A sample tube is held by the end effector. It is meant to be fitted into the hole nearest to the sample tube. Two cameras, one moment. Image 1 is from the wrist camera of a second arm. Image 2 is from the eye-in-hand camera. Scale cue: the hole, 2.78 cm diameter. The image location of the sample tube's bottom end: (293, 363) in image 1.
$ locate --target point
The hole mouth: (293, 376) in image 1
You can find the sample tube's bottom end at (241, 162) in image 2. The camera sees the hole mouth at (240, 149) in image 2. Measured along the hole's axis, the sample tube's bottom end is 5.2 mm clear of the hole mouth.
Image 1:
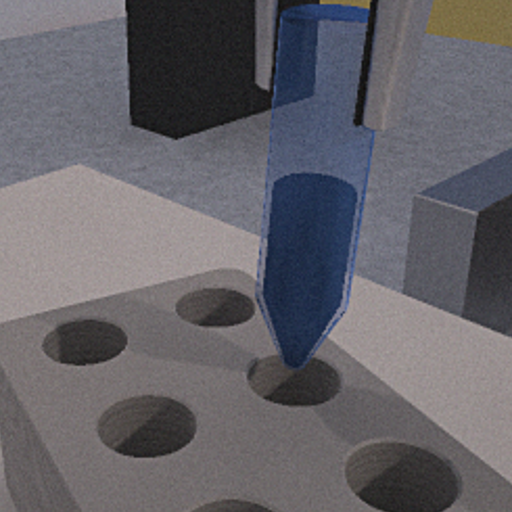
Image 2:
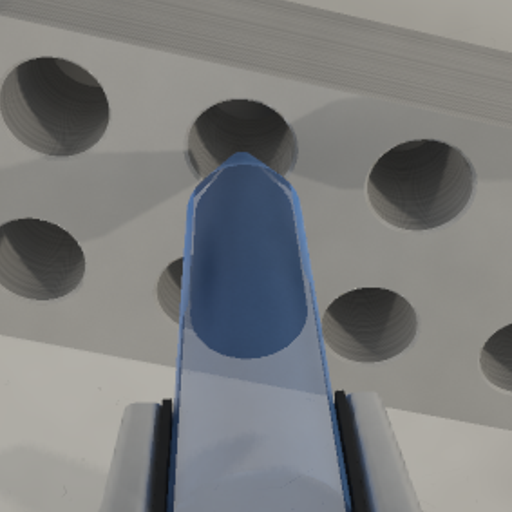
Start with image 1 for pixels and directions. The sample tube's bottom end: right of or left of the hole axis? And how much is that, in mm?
0 mm
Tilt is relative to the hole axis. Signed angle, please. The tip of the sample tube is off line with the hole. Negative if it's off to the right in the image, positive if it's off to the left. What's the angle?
3.1°
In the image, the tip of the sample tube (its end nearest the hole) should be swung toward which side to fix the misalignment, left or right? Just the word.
right
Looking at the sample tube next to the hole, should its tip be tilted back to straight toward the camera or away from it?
Its tip should be tilted back toward the camera.
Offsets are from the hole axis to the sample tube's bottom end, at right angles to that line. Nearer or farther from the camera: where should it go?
farther
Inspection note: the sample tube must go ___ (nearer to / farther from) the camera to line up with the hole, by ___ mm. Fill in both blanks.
Farther from, 1 mm
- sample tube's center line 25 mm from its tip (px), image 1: (302, 292)
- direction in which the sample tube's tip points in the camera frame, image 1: [-0.02, 0.87, 0.50]
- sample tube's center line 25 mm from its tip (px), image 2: (244, 218)
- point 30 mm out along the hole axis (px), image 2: (233, 213)
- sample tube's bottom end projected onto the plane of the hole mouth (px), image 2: (242, 152)
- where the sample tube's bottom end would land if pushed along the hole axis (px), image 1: (292, 378)
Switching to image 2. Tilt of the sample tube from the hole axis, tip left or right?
left
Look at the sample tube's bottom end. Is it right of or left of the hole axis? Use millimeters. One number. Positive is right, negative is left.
+1
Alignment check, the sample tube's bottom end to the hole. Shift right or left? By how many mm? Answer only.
left, 1 mm
